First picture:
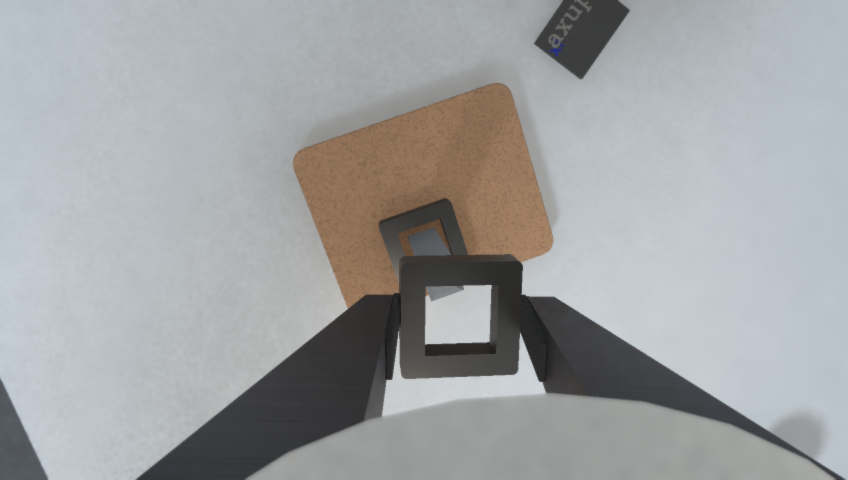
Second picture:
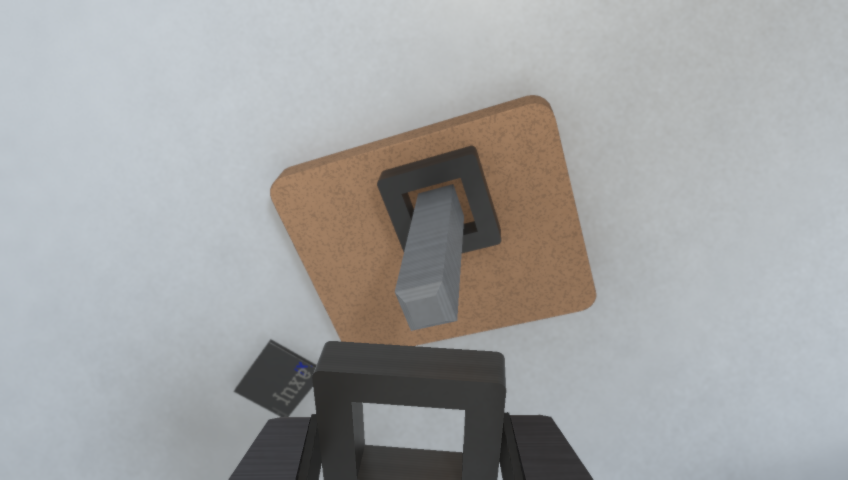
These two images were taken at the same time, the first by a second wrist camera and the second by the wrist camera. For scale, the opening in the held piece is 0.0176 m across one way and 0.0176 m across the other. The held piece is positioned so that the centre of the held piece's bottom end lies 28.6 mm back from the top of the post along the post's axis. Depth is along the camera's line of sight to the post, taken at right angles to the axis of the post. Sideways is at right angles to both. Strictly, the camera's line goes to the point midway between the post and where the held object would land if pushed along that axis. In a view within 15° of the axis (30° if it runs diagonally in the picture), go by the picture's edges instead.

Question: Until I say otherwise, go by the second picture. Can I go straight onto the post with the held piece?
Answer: No. Turn the held piece 19° counterclockwise, as seen from its tail end. Then slide it straight on.
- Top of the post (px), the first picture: (443, 281)
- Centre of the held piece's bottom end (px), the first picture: (456, 310)
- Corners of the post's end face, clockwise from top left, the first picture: (429, 275), (450, 267), (457, 287), (436, 295)
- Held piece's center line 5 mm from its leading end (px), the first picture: (459, 317)
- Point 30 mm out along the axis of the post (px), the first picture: (459, 313)
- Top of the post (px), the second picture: (425, 312)
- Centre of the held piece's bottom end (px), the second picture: (413, 412)
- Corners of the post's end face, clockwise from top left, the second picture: (405, 302), (435, 295), (445, 321), (415, 327)
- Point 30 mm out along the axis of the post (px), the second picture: (409, 416)
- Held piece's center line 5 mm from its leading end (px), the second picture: (410, 434)
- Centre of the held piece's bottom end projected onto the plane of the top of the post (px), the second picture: (427, 313)
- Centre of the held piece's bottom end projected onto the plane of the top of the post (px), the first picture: (441, 280)

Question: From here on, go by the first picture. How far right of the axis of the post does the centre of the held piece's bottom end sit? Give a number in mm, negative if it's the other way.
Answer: -0.3

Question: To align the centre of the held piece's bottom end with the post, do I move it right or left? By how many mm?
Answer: Right, 0.3 mm
